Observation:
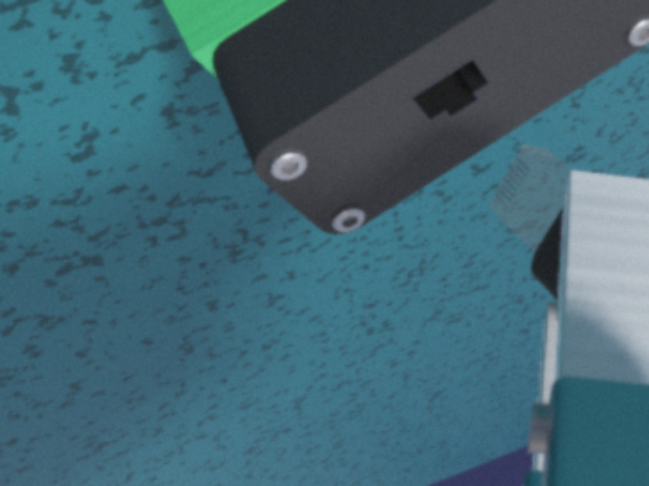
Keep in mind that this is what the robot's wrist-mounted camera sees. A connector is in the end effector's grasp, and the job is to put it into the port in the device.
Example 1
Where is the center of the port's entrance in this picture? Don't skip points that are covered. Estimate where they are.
(450, 90)

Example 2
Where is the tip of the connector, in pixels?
(518, 176)

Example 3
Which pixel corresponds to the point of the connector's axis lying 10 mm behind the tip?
(555, 213)

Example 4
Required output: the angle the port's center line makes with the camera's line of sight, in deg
48°

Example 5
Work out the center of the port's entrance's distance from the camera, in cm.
18.7 cm

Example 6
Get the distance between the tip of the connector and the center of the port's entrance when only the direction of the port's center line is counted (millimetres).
25 mm

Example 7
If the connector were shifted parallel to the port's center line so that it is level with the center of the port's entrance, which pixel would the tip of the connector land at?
(457, 75)

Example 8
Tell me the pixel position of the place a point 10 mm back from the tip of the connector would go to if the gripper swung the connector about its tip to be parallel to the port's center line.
(544, 221)

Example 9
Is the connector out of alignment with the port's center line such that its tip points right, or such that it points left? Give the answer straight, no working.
left

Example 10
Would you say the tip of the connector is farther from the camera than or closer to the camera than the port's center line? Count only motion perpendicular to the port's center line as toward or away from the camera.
closer

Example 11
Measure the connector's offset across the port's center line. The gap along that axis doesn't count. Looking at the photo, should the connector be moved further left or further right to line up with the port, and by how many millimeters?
Further left, 2 mm

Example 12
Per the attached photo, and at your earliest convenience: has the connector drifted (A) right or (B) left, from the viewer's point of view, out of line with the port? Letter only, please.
A

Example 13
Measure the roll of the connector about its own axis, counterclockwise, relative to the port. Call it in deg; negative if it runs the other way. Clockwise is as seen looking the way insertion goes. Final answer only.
28

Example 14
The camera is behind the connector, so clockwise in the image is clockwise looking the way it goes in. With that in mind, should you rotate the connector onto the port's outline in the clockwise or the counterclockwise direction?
Rotate it in the clockwise direction.
